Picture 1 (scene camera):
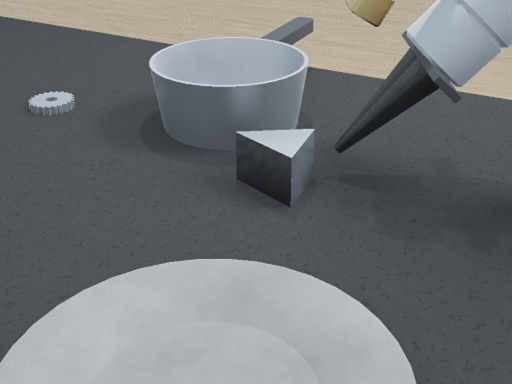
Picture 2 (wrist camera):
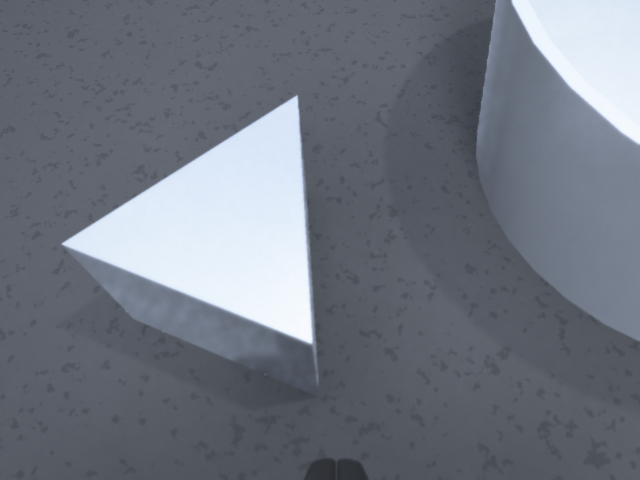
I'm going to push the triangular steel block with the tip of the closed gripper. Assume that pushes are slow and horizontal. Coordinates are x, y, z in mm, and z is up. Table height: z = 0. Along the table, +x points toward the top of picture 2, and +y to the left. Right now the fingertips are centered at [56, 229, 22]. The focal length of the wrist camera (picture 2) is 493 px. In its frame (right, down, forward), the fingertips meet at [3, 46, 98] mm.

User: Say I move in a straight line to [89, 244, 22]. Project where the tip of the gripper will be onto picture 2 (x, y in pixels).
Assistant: [266, 315]

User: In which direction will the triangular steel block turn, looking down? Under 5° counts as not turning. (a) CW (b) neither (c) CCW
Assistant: c
